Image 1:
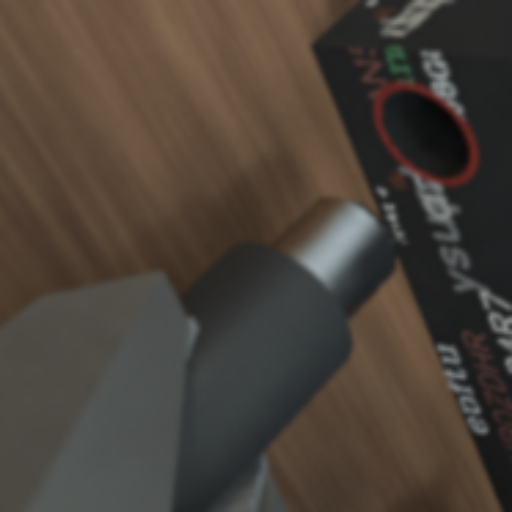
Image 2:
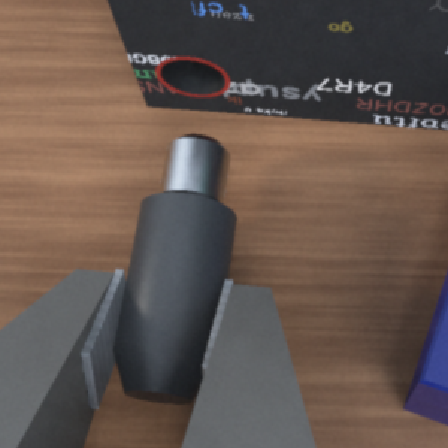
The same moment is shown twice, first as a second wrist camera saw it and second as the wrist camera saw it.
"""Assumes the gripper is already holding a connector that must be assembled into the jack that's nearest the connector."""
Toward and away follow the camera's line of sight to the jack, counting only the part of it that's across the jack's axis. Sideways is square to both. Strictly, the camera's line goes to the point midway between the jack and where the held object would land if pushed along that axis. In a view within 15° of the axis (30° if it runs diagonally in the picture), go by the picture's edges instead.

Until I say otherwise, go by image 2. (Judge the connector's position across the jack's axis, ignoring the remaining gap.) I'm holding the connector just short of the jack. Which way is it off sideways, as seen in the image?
Right.

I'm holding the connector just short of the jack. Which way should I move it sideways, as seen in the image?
Left.

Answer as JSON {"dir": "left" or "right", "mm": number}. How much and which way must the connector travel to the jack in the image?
{"dir": "left", "mm": 3}
